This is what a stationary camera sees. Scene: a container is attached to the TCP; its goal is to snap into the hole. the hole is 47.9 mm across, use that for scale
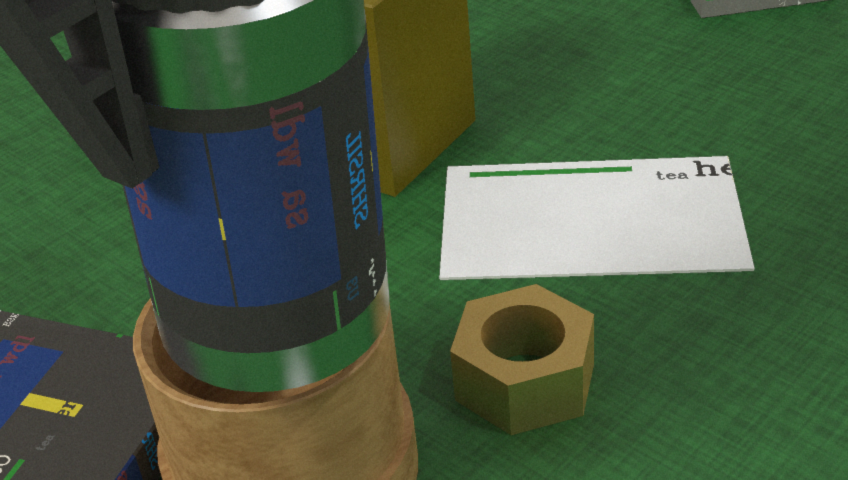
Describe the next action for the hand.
Swing the container's upper end 2.3° further from the camera, pivoting on its bottom. Move the container 3.0 mm to the left and 14.0 mm further from the camera. Then slide it straight in.

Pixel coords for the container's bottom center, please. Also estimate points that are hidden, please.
(275, 315)

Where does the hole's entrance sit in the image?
(261, 317)

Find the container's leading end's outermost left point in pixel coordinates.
(171, 335)

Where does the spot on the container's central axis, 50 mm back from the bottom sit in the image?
(241, 107)

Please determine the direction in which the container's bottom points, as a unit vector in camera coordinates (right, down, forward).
[0.05, 0.77, 0.64]
